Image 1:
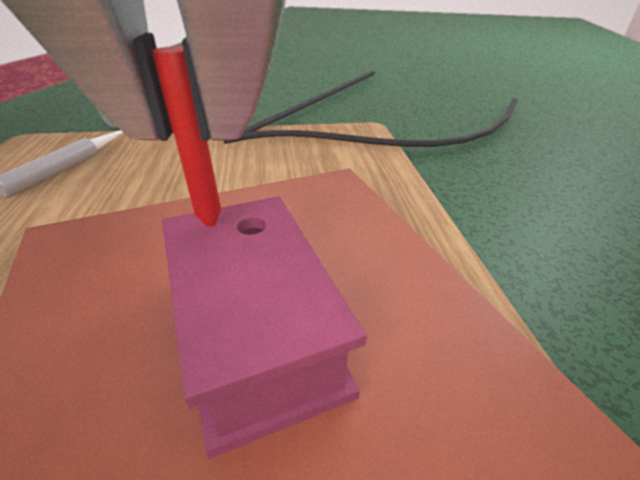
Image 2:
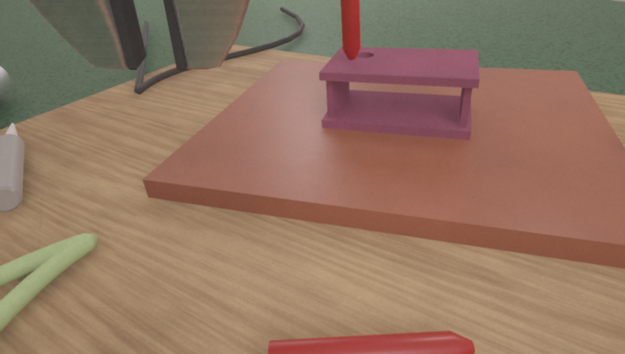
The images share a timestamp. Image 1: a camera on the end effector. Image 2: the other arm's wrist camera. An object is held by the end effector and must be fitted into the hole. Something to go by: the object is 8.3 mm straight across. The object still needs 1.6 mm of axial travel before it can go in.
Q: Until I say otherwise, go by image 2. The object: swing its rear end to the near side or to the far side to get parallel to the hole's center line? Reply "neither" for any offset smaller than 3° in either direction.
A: neither

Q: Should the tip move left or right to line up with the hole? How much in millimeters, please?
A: right, 5.8 mm

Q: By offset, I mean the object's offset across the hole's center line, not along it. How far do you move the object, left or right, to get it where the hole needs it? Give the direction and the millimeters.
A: 5.8 mm right

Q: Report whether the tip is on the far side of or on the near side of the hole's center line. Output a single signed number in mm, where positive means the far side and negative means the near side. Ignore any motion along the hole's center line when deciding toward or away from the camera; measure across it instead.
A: -11.0

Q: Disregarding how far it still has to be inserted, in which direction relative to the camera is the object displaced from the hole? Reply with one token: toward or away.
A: toward

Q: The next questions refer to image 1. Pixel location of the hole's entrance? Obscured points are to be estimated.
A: x=251, y=226

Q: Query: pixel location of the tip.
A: x=210, y=224

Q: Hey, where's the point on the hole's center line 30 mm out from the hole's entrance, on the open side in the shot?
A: x=240, y=136

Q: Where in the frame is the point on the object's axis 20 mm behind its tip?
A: x=197, y=166

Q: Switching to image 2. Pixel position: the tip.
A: x=351, y=59

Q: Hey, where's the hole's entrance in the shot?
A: x=364, y=55

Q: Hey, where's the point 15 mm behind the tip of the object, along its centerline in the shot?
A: x=350, y=25

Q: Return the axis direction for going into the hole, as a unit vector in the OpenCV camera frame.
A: [0.06, 0.84, 0.54]

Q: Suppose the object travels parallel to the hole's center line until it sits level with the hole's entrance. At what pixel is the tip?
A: x=351, y=62

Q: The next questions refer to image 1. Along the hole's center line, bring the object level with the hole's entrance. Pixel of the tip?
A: x=211, y=228

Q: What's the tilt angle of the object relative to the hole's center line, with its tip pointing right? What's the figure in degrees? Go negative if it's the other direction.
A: 1.1
